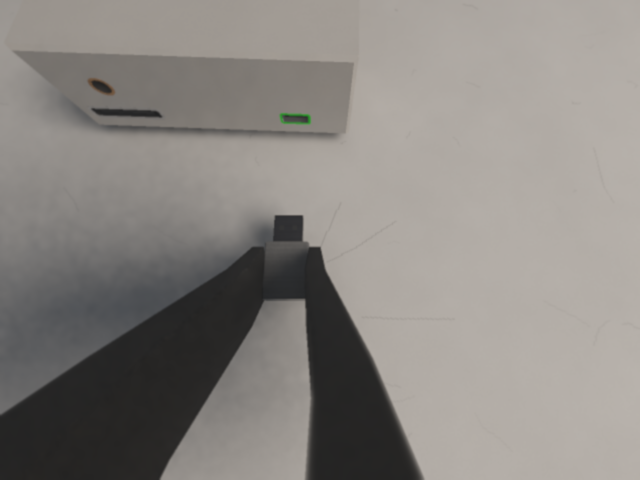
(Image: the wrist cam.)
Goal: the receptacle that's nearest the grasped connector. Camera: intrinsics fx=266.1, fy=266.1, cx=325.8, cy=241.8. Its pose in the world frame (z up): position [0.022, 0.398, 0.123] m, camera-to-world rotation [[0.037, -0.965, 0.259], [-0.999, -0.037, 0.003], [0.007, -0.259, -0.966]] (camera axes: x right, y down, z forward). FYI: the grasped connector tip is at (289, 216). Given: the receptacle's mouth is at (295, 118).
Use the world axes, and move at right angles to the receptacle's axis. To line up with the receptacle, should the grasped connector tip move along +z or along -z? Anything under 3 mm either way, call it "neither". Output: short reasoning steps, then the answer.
Move right ≈ -0.7 mm, along [0.00, -0.99, -0.16]
Move farther from the camera ≈ -0.2 mm, along [0.00, 0.16, -0.99]
z: -0.7 × -0.16 + -0.2 × -0.99 = 0.3 mm
=> neither
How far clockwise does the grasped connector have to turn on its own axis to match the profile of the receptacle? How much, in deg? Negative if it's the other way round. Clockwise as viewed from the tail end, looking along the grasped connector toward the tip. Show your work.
Across its tip, its midline runs from (275, 216) to (303, 216)
Matched to the receptacle, that would run from (275, 216) to (303, 217)
So it's rolled about 0°
=> 0
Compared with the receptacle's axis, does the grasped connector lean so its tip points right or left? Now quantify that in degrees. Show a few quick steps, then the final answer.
Tip at (289, 216)
30 mm back along its center line: (286, 288)
If it were straight, that would be at (284, 288)
The difference has a component of 2.4 px right
At about 2.57 px/mm, that's 2.4 / 2.57 = 0.9 mm
Its tail end leans asin(0.9 / 30) = 2° that way, so its tip points left
=> left, 2°
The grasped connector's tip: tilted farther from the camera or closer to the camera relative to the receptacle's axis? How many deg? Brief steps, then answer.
If it were straight, the grasped connector would be seen about 70° from end-on
It's seen about 68° from end-on
Its tail end leans 70 - 68 = 2° closer to the camera, so its tip points farther from the camera
=> farther, 2°
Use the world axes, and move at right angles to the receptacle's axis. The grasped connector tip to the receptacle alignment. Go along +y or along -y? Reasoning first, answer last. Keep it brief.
Move right ≈ -0.7 mm, along [0.00, -0.99, -0.16]
Move farther from the camera ≈ -0.2 mm, along [0.00, 0.16, -0.99]
y: -0.7 × -0.99 + -0.2 × 0.16 = 0.7 mm
=> +y
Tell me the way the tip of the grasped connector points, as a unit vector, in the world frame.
[1.00, 0.04, -0.03]
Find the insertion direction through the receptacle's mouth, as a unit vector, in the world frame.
[1.00, 0.00, 0.00]
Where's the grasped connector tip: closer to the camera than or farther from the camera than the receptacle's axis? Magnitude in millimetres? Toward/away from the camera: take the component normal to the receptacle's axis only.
farther, 0.2 mm
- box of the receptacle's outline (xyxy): [281, 114, 308, 122]
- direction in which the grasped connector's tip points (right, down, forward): [0.00, -0.96, 0.29]
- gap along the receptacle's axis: 48.9 mm
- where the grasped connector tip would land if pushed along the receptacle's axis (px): (297, 119)
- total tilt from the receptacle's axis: 3°
